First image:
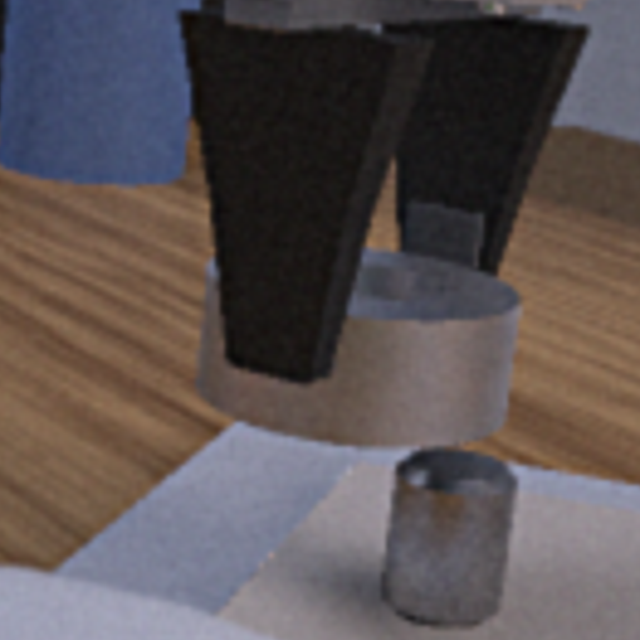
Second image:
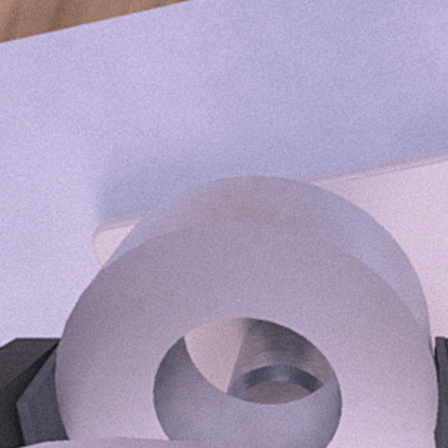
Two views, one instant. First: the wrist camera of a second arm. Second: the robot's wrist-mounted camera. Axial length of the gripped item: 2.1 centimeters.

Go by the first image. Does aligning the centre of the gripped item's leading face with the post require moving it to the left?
No
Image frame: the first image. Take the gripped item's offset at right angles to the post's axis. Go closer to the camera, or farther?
Closer.
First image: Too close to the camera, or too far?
Too far.
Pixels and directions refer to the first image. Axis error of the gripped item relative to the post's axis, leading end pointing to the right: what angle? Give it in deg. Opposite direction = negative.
0
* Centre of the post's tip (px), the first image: (458, 463)
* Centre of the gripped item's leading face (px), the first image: (350, 400)
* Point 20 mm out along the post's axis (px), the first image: (472, 349)
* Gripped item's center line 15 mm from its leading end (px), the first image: (360, 315)
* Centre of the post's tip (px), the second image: (279, 421)
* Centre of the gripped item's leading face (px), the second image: (265, 334)
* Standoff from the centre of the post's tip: 6.7 mm
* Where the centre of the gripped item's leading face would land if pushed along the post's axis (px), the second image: (270, 317)
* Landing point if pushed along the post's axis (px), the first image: (346, 436)
